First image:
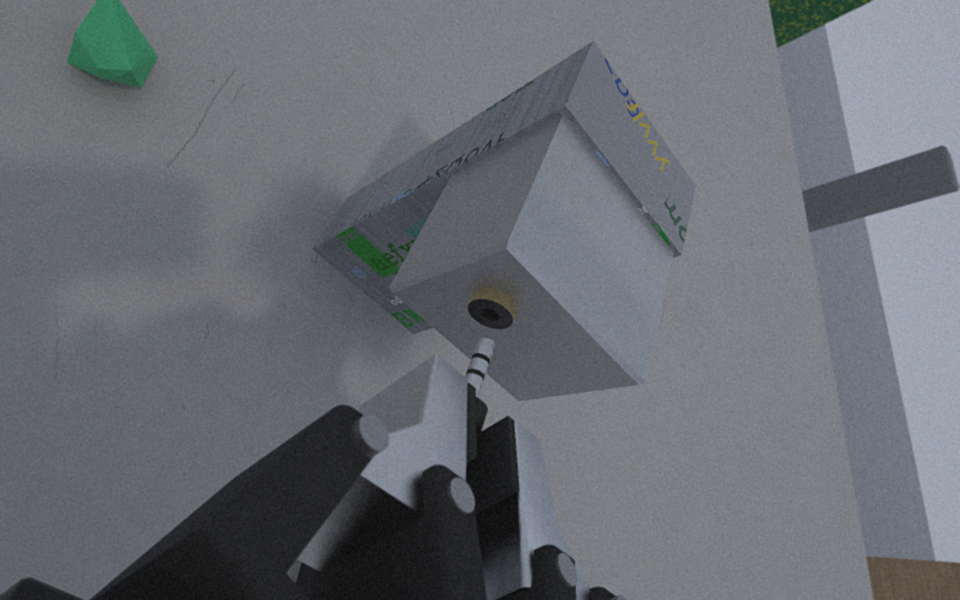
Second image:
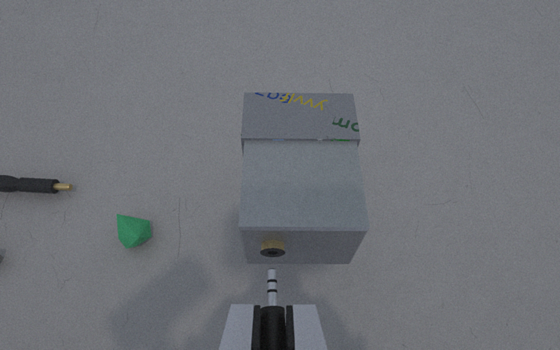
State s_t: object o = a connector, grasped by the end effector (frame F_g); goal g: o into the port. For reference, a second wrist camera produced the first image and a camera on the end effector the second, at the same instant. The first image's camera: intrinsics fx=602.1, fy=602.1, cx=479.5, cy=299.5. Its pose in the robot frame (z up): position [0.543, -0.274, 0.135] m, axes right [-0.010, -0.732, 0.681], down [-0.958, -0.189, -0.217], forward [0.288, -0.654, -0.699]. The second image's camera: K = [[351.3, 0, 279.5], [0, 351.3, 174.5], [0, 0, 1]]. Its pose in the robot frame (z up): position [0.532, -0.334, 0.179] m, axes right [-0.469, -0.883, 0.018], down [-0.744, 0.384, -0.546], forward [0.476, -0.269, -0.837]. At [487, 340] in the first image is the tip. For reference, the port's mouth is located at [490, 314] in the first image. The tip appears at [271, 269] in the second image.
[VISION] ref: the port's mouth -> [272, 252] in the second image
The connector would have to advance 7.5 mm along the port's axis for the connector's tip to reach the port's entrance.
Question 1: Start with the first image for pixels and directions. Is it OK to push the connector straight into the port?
No. Swing the connector's rear end 3° to the left, pivoting on its tip. Shift the connector 1.5 mm to the left and 2.5 mm away from the viewer. Then guide it straight in.
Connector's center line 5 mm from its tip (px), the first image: [479, 362]
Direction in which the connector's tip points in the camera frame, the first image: [0.28, -0.76, 0.58]
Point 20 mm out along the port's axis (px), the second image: [272, 307]
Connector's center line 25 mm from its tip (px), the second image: [273, 344]
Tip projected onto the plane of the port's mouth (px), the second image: [272, 249]
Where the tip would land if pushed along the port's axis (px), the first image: [499, 310]
